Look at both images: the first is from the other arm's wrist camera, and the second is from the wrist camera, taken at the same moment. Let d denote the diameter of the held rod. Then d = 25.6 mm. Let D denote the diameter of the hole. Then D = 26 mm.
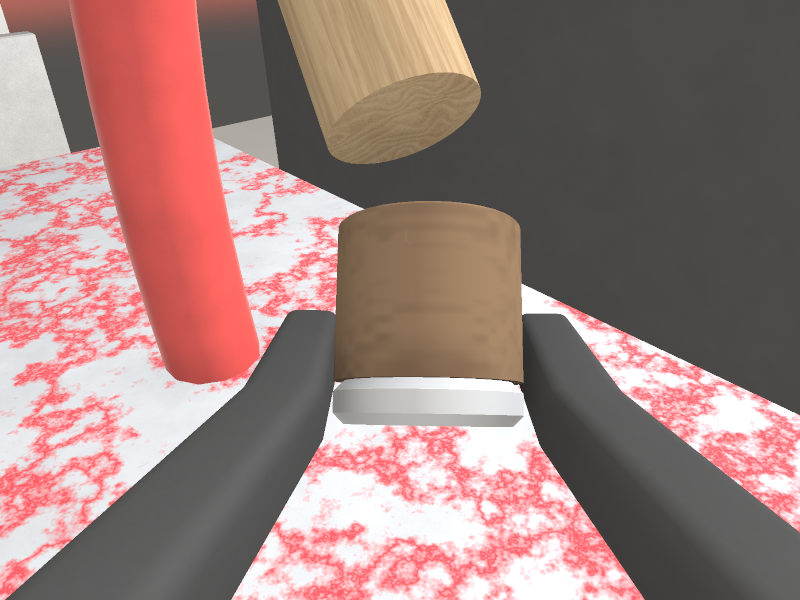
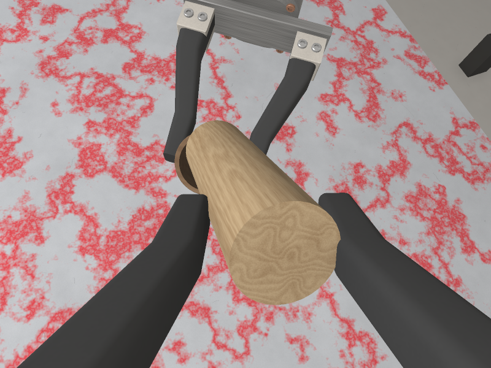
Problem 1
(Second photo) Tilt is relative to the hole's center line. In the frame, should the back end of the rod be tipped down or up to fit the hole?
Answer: up
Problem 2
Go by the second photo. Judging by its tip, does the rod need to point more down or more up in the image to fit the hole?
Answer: down
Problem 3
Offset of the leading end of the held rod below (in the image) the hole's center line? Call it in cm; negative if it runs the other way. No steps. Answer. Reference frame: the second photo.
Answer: -0.86
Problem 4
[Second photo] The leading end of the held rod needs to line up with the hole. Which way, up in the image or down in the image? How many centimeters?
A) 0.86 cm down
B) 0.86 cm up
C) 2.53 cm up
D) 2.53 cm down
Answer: A
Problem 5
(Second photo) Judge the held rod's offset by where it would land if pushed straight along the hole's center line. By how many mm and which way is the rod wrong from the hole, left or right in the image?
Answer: 6.8 mm right
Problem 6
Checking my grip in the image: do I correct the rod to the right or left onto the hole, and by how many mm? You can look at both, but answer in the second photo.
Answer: Left, 6.8 mm
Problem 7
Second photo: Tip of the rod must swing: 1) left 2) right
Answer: 2
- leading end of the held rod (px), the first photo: (404,122)
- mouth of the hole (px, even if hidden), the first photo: (428,229)
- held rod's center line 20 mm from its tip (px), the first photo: (365,16)
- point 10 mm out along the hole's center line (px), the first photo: (428,173)
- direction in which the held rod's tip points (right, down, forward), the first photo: [0.32, 0.93, -0.20]
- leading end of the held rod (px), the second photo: (216,150)
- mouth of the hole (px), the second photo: (206,163)
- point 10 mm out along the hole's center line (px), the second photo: (202,168)
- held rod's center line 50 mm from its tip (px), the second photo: (245,193)
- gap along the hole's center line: 1.45 cm
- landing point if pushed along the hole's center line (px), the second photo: (221,145)
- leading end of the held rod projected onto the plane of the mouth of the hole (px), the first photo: (403,210)
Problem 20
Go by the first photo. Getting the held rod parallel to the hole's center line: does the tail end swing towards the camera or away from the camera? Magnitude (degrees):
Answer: towards, 1 deg
